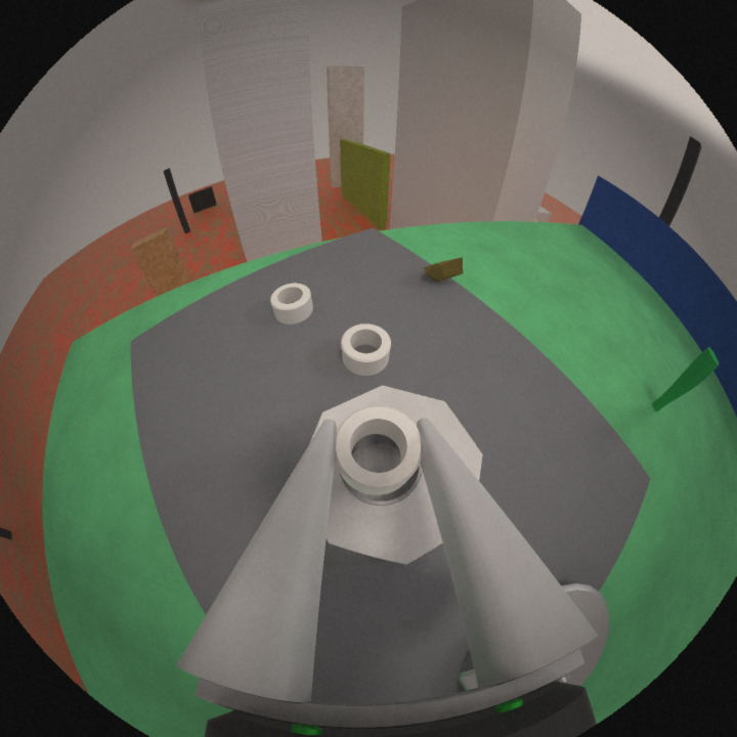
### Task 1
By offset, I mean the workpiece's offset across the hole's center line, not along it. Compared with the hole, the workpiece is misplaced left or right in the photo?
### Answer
Left
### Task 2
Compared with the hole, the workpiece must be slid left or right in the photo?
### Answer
Right
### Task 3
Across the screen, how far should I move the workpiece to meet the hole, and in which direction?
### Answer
4 mm to the right
